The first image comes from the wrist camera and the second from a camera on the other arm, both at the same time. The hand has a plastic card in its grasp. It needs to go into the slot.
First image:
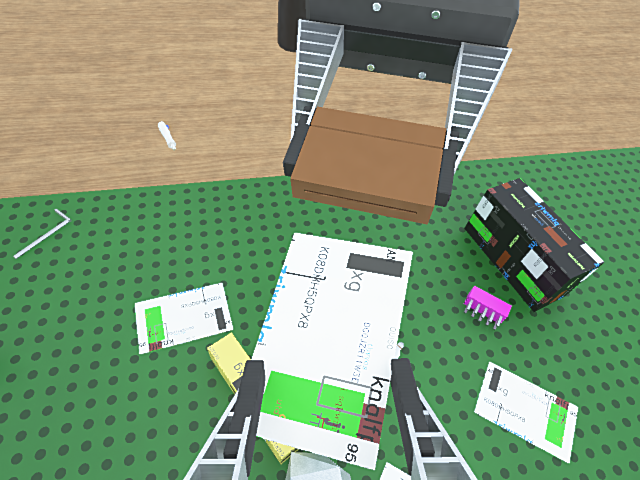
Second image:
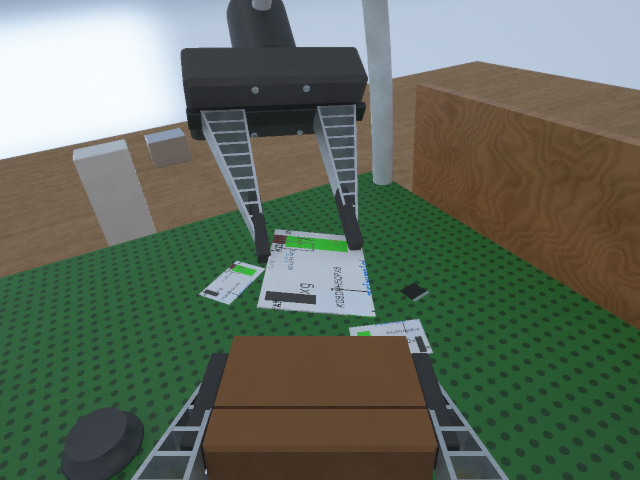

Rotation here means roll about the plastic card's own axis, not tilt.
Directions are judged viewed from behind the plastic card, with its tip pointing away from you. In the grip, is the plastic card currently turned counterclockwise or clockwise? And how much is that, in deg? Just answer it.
6° counterclockwise
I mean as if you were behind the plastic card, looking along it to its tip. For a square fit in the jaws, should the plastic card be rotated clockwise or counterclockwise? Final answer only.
Clockwise
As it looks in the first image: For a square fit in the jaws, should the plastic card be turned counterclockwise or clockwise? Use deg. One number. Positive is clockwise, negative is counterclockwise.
6
